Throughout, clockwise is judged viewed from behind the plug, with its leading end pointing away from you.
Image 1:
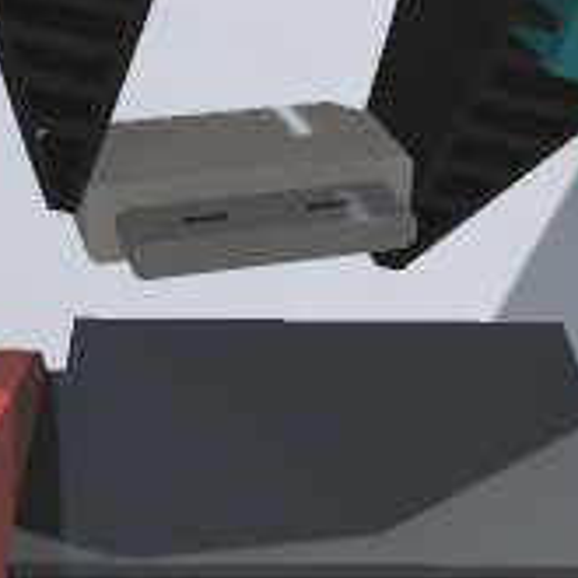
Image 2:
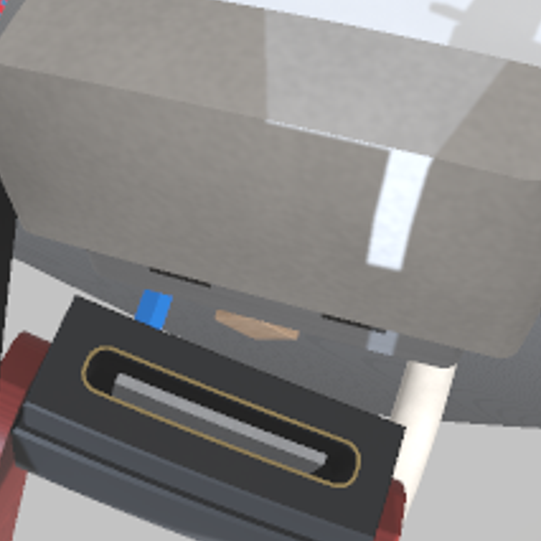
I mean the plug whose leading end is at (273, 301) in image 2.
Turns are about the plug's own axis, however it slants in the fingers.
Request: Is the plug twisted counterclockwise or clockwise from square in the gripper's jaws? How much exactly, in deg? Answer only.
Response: clockwise, 17.6 deg

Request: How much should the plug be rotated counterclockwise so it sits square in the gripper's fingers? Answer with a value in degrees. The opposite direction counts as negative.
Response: +17.6
